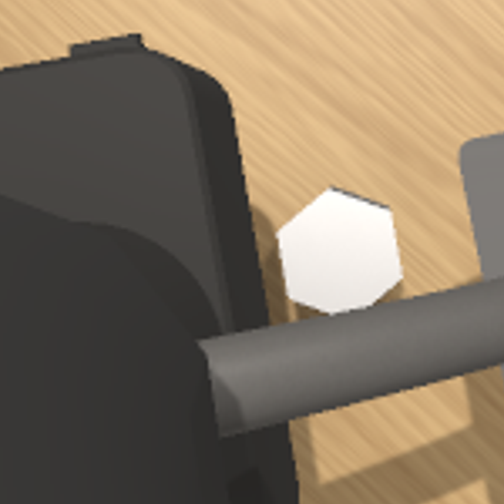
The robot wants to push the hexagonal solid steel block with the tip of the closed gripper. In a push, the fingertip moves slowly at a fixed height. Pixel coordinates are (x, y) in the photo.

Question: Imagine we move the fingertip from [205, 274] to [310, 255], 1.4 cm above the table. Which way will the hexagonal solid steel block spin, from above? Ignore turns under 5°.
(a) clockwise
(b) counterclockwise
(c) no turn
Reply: c

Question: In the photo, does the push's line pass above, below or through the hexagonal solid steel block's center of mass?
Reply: Through it

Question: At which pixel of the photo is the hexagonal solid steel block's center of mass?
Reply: [341, 250]

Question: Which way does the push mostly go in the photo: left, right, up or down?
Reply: right
